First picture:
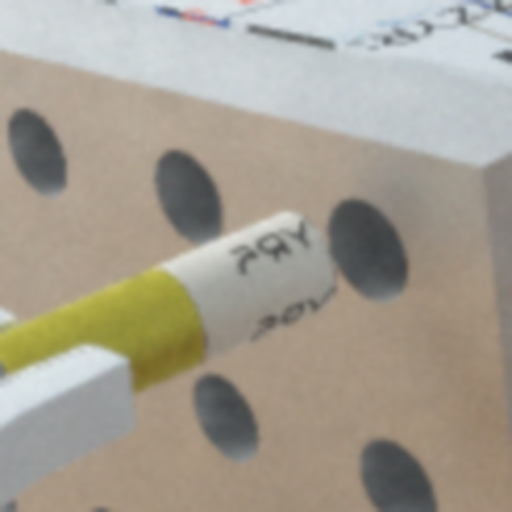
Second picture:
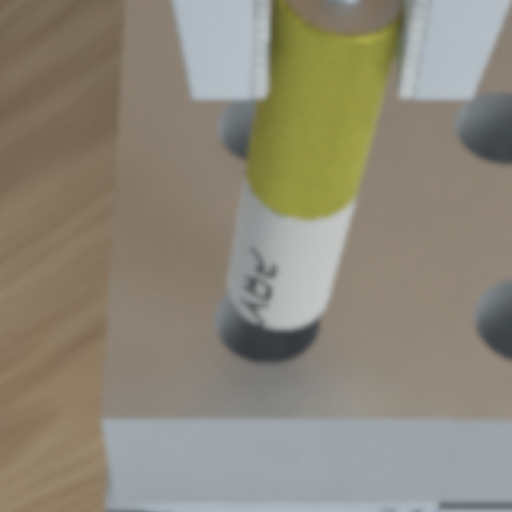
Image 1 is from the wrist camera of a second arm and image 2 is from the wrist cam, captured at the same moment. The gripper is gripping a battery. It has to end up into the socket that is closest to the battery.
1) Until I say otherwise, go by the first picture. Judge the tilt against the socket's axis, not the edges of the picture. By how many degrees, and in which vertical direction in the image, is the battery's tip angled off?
3° down

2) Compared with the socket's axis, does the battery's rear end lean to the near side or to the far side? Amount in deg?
Far side, 5°

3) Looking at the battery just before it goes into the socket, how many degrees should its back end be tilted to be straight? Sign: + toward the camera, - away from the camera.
+5°

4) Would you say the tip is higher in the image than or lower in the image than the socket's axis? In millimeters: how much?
Higher, 3 mm

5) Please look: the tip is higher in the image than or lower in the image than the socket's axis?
Higher
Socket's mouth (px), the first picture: (367, 251)
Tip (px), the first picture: (306, 259)
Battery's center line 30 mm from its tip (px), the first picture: (126, 338)
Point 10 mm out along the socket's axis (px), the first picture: (316, 278)
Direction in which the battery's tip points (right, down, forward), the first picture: [0.81, -0.37, 0.46]
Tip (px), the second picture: (277, 290)
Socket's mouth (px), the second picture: (267, 320)
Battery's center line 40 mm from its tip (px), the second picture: (326, 65)
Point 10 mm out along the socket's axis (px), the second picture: (269, 276)
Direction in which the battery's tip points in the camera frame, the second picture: [-0.11, 0.44, 0.89]
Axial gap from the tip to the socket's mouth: 10 mm
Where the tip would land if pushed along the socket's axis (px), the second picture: (275, 334)
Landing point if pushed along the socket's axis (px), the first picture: (359, 232)
